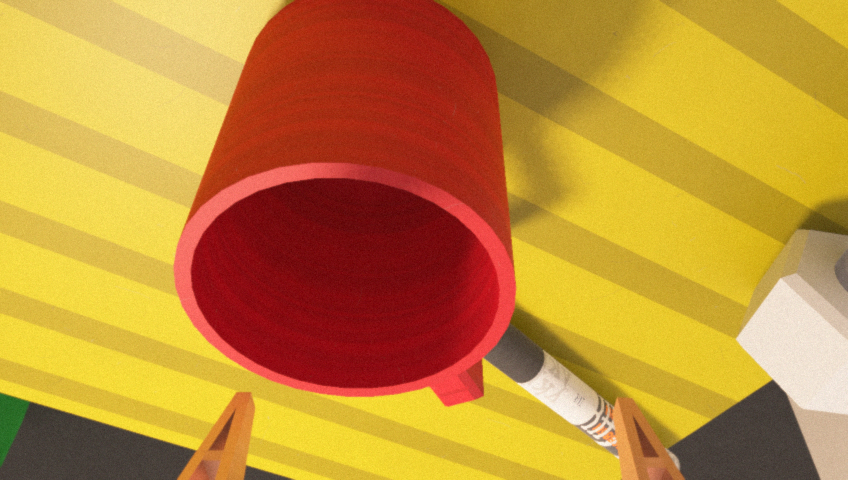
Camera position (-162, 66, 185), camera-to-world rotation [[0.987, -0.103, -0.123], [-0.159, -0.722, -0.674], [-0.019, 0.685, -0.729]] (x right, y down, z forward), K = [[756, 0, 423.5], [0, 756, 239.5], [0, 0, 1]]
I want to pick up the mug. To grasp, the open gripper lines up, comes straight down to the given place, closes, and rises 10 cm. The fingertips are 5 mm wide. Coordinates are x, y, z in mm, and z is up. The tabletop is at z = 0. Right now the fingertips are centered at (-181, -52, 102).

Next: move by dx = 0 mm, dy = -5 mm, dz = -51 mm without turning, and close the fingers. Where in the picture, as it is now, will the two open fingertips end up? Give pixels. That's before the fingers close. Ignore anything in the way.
(300, 238) and (581, 241)

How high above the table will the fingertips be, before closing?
52 mm

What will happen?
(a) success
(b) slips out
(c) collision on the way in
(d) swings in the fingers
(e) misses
a

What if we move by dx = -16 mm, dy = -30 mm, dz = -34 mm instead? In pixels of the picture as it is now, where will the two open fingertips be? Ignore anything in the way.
(255, 359) and (526, 363)

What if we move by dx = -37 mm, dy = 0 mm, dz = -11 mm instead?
(91, 367) and (422, 372)

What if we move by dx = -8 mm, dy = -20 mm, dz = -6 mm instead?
(252, 434) and (570, 439)
